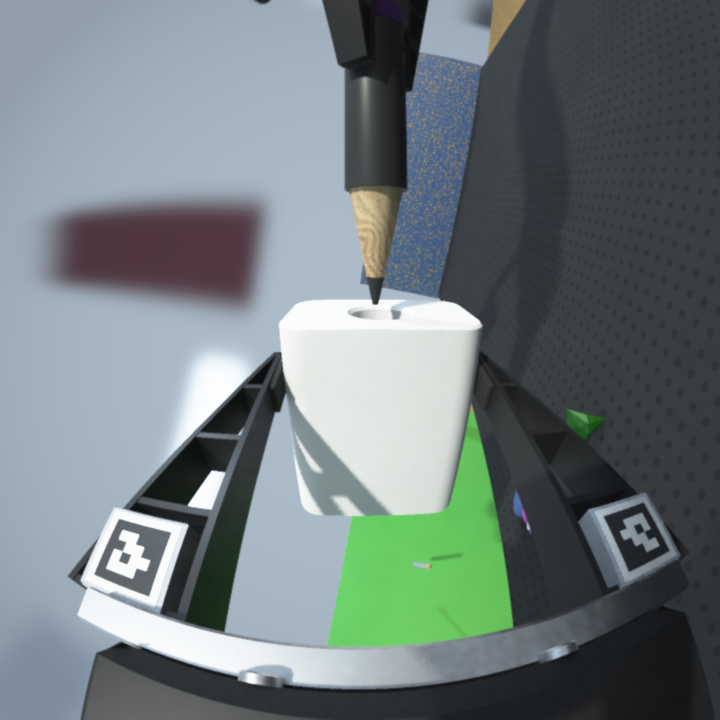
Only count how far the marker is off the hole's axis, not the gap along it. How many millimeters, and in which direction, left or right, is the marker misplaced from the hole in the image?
1.6 mm, left
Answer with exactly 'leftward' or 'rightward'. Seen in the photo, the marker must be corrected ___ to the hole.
rightward
